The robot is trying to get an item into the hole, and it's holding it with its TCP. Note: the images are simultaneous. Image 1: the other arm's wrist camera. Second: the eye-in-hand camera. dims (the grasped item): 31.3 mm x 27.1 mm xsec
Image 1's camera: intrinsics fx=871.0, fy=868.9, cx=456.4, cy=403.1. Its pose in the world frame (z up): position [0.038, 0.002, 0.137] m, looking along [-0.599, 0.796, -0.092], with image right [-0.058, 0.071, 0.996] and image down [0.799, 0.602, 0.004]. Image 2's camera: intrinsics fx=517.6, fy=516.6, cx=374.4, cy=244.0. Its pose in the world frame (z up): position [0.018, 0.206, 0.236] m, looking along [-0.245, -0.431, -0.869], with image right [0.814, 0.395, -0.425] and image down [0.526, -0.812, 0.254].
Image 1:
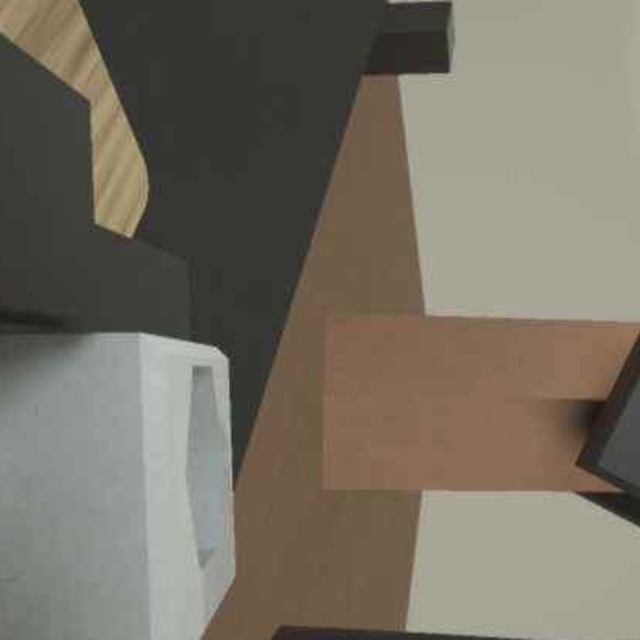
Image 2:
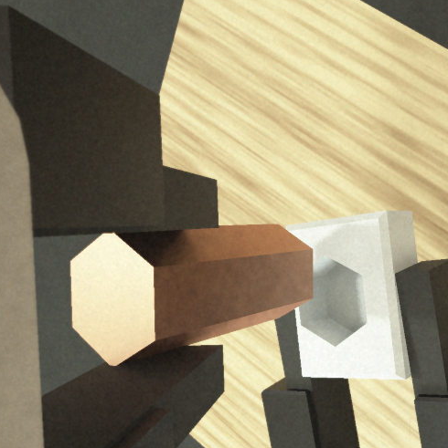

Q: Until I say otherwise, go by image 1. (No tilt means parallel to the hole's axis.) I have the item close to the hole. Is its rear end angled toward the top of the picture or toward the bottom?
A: Bottom

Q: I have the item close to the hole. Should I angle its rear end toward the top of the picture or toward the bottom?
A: Top

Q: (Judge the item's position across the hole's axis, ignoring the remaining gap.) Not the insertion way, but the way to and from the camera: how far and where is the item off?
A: 12.2 mm too far from the camera

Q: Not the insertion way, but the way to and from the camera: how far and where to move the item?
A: 12.2 mm closer to the camera

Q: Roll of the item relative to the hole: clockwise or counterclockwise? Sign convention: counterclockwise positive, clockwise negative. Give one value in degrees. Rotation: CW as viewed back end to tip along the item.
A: -8

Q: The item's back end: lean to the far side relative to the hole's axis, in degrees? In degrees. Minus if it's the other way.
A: -1
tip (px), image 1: (326, 405)
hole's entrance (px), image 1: (206, 463)
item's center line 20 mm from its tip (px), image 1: (450, 407)
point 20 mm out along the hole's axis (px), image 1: (345, 458)
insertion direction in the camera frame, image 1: [-0.99, 0.03, -0.12]
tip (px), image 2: (278, 271)
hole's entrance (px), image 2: (330, 301)
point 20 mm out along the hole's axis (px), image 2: (295, 310)
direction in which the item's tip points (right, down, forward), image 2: [0.44, -0.05, 0.90]
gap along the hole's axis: 17.1 mm
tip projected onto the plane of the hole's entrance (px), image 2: (309, 266)
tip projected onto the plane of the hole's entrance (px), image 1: (217, 408)

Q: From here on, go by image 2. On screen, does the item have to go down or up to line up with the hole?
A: Down

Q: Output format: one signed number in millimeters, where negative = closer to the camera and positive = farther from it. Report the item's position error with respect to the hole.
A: 6.2
